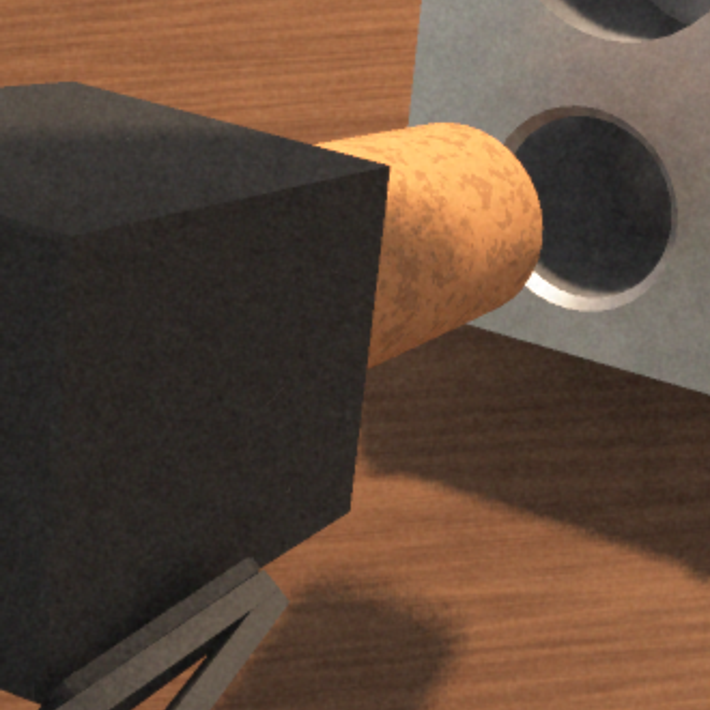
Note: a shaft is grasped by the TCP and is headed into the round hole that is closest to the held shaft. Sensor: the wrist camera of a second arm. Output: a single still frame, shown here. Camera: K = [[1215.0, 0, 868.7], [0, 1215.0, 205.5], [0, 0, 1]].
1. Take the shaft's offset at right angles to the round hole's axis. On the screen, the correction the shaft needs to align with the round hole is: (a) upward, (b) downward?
(b) downward
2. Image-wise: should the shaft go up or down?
Down
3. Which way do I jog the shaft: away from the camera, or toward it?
toward
